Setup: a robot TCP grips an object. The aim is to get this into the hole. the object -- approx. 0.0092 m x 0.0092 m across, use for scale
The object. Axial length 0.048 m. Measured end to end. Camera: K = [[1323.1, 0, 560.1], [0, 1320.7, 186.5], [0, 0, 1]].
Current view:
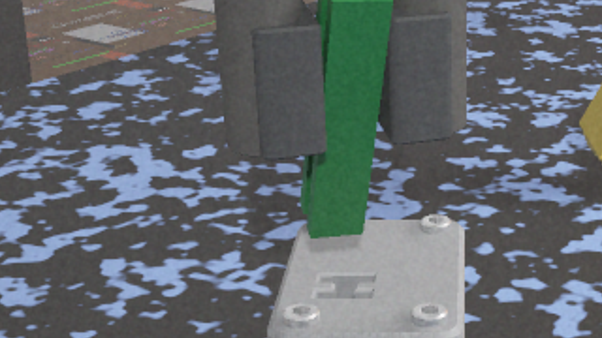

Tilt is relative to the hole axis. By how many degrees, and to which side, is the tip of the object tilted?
6° to the left
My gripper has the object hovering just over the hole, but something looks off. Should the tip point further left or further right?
Further right.
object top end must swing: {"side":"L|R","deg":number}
{"side":"L","deg":6}
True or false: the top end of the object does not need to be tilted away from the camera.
False
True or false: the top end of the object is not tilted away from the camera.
True
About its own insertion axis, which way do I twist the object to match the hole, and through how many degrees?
Clockwise, through 18 degrees.
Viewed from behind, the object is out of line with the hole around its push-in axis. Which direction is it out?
Counterclockwise
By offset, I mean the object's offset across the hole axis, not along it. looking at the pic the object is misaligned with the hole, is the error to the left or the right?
to the left
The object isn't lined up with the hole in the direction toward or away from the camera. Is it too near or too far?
Too far
